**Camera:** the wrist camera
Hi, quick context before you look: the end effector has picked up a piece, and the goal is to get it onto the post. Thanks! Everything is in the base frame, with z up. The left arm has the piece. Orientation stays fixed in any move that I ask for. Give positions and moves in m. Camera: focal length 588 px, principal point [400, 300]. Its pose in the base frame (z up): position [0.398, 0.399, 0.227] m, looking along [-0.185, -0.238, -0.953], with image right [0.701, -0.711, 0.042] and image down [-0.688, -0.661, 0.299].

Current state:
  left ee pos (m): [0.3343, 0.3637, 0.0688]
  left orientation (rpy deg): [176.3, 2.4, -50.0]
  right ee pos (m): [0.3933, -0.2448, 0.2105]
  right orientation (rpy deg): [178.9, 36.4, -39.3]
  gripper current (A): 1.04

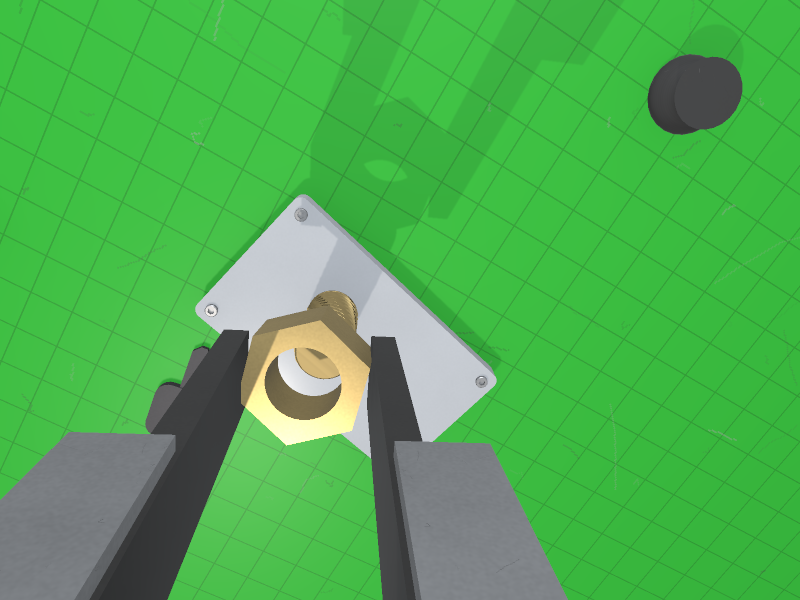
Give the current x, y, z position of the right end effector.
[0.3933, -0.2448, 0.2105]
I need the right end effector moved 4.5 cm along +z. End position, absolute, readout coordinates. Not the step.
[0.3933, -0.2448, 0.2555]
